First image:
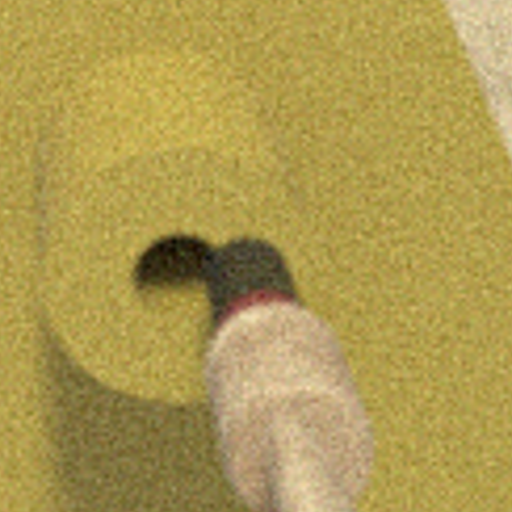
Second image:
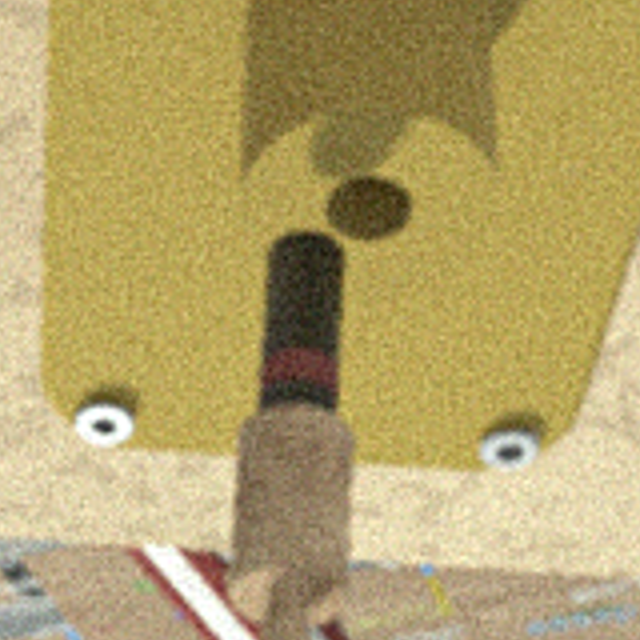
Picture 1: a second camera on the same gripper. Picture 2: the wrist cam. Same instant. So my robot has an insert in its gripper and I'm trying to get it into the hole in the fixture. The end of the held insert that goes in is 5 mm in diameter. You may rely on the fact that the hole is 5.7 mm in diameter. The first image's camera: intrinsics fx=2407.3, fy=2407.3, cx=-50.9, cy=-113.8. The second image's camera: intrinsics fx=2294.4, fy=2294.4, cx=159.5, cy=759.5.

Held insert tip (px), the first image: (246, 275)
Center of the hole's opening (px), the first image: (179, 276)
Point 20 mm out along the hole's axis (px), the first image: (211, 443)
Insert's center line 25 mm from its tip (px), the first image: (301, 458)
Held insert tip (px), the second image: (306, 254)
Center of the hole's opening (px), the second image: (368, 209)
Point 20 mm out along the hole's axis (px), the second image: (373, 454)
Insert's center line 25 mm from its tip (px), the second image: (287, 595)
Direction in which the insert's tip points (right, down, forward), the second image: [0.07, -0.89, 0.45]
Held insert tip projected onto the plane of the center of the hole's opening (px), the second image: (306, 208)
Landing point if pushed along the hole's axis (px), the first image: (239, 247)
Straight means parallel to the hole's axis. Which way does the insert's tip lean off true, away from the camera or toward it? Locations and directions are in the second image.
Toward
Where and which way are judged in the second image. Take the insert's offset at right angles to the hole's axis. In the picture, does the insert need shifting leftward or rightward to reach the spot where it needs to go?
It needs shifting rightward.
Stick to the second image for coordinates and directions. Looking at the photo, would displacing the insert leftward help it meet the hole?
No
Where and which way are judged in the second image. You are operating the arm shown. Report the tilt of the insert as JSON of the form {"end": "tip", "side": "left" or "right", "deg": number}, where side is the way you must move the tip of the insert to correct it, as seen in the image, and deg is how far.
{"end": "tip", "side": "left", "deg": 2}
